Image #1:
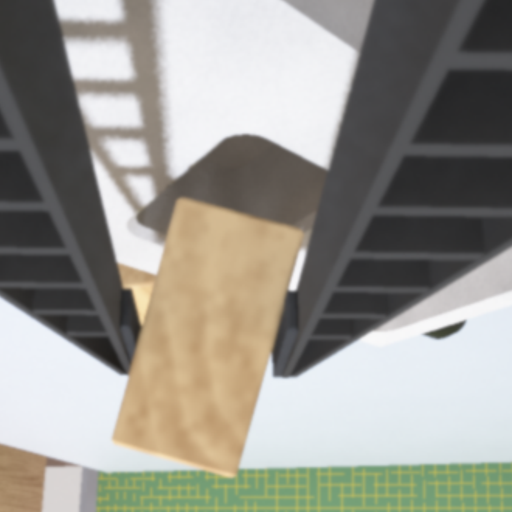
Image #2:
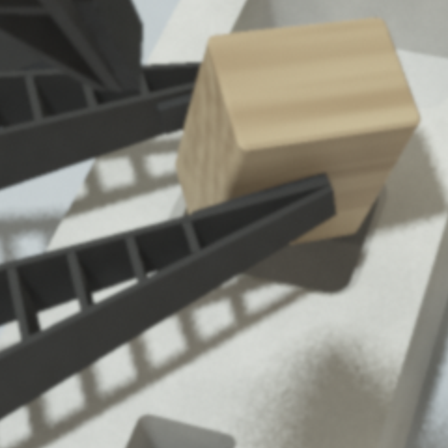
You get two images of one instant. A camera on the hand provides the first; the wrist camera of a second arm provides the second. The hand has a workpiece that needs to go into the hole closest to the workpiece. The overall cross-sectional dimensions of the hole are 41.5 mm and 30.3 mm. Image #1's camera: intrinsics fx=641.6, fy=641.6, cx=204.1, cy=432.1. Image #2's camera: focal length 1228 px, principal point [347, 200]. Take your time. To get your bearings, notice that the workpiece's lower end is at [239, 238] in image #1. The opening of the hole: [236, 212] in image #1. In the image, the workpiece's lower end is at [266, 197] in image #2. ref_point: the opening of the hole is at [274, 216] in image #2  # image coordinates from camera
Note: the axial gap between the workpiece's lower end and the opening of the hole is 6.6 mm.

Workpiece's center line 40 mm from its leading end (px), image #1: [188, 421]
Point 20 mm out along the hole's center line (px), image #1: [234, 300]
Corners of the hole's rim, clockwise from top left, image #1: [128, 229], [240, 134], [359, 194], [233, 267]
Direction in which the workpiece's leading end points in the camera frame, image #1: [0.27, -0.96, -0.03]
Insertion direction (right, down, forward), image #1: [0.03, -0.98, 0.20]
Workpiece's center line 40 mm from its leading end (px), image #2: [307, 99]
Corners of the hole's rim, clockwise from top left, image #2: [210, 147], [383, 183], [344, 292], [162, 251]
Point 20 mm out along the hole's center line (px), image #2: [266, 159]
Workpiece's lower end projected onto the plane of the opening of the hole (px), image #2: [269, 215]
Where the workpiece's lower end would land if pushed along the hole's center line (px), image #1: [240, 210]
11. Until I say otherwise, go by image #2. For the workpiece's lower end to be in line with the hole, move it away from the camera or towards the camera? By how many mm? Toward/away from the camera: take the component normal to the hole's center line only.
Towards, 0.5 mm
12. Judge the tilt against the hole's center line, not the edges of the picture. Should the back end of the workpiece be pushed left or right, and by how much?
Left, 15.1°
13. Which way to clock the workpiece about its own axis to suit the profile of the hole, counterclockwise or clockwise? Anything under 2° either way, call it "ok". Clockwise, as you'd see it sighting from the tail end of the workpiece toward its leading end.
Clockwise
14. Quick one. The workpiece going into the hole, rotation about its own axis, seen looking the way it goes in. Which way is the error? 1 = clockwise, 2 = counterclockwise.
2
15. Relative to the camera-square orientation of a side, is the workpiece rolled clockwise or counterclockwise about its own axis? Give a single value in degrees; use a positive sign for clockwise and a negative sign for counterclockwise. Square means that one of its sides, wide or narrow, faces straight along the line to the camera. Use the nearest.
-35.7
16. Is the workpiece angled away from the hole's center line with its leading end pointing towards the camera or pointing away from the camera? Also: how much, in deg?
Away, 11.7°
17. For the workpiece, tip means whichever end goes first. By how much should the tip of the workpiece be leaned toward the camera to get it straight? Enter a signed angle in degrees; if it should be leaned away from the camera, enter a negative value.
11.7°
